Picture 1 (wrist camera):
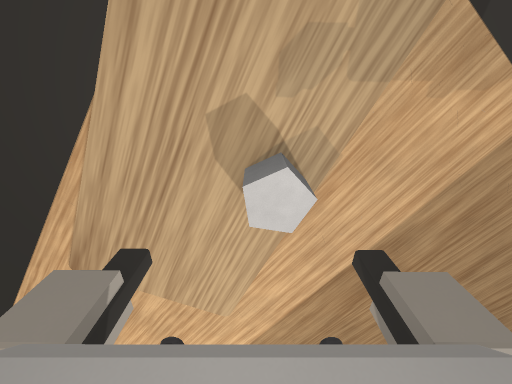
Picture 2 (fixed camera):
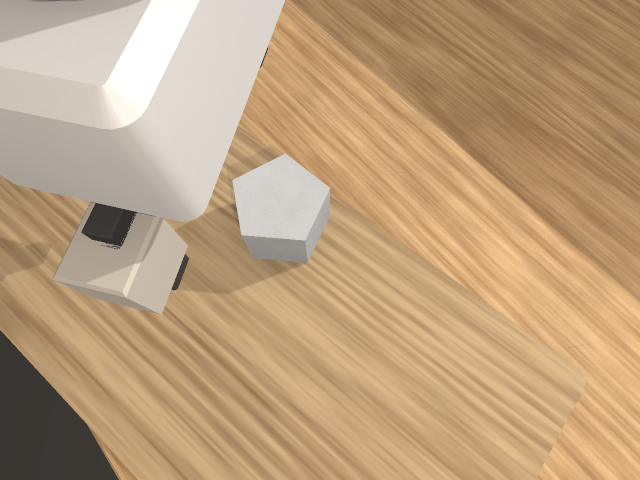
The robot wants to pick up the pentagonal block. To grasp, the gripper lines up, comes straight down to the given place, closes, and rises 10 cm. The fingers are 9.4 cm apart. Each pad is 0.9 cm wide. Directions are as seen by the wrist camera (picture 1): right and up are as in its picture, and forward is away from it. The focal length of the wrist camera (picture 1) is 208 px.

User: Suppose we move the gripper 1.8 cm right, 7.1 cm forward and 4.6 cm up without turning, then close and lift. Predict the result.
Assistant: It slips out as the fingers close.

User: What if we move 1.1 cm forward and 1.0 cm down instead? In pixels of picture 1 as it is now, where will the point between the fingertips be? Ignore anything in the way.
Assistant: (253, 269)

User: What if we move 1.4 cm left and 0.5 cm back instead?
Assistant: (220, 260)

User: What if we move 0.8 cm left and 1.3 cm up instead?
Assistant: (235, 229)

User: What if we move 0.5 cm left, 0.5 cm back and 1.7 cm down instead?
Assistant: (242, 298)
